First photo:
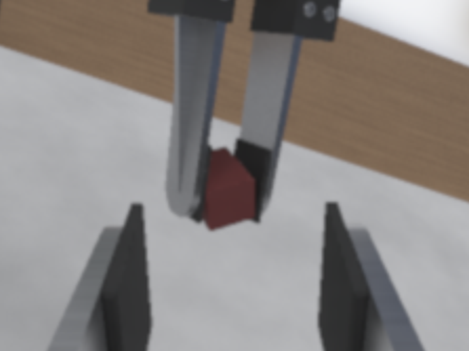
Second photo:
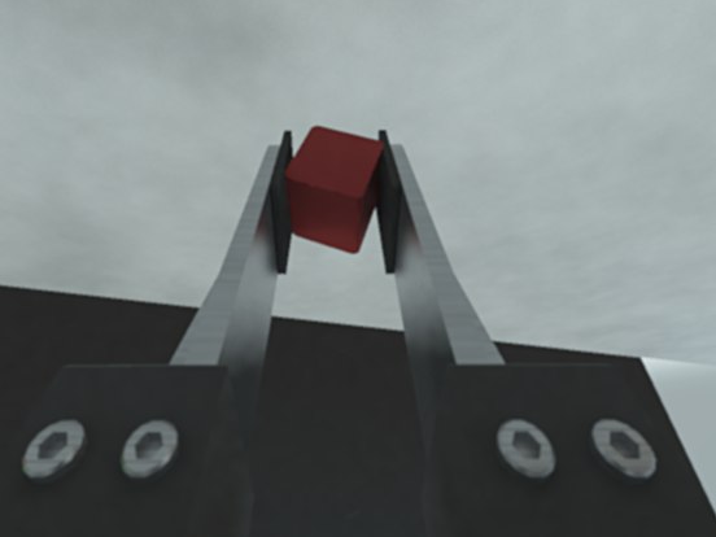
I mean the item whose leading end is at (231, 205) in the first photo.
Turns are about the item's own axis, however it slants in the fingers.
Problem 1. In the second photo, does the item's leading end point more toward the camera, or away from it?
Away
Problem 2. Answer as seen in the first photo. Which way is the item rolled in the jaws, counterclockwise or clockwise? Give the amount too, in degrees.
20° counterclockwise
